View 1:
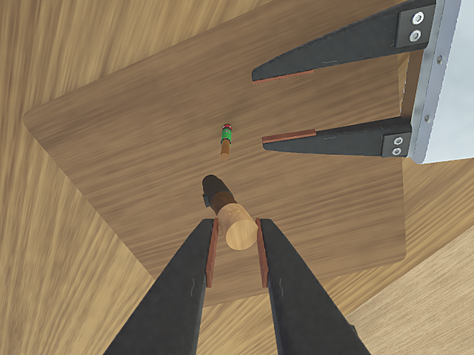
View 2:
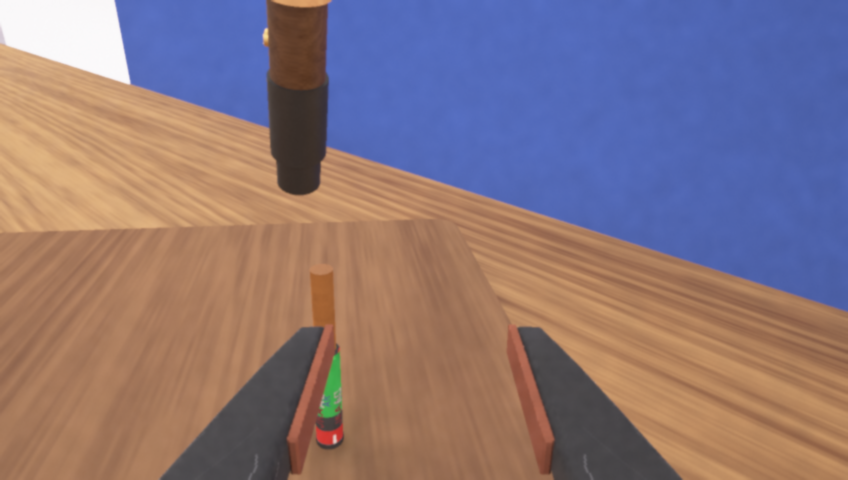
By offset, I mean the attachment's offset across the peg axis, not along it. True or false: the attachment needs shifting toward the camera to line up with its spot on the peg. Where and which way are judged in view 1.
True
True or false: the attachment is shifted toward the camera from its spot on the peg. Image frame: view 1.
False
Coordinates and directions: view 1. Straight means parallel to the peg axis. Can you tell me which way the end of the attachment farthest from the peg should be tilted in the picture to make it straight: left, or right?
Left
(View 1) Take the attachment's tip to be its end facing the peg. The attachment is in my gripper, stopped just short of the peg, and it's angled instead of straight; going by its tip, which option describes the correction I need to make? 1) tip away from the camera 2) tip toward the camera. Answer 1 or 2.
2
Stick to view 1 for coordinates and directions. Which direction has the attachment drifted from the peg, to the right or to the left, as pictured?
It has drifted to the left.
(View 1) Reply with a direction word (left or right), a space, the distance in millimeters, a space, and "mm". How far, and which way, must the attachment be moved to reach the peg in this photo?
right 7.8 mm
